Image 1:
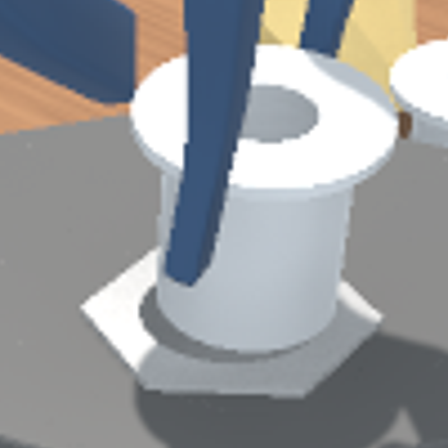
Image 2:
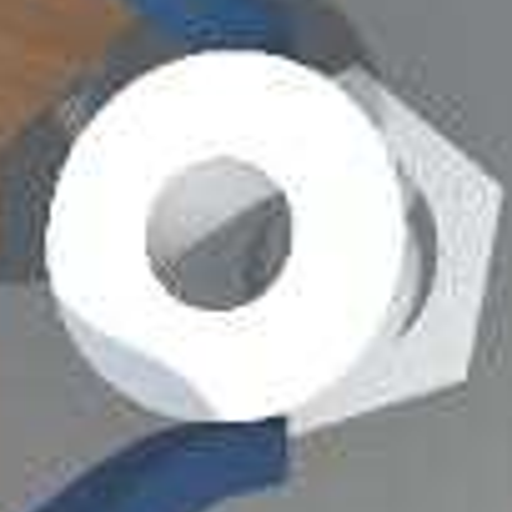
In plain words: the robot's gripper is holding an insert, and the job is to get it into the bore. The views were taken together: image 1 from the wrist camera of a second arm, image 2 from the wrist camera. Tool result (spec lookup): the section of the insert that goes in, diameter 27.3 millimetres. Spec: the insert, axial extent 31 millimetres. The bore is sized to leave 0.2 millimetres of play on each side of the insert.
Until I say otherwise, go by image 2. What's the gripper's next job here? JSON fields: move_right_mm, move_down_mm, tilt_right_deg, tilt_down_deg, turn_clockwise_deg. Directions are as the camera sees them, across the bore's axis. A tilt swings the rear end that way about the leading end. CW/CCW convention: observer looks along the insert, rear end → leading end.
{"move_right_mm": 1.6, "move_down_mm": -2.2, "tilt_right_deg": 4, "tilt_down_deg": 4, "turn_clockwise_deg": 0}
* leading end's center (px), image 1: (246,294)
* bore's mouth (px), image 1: (230,311)
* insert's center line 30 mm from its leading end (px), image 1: (263,121)
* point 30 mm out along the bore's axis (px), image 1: (237,130)
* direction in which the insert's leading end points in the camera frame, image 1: [-0.01, 0.71, 0.71]
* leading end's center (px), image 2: (305,269)
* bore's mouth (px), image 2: (322,251)
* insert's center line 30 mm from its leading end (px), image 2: (222,235)
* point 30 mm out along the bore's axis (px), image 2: (263,234)
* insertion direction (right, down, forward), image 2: [0.26, -0.03, 0.97]
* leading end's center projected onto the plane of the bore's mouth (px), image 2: (309,270)
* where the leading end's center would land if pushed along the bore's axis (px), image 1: (245,306)
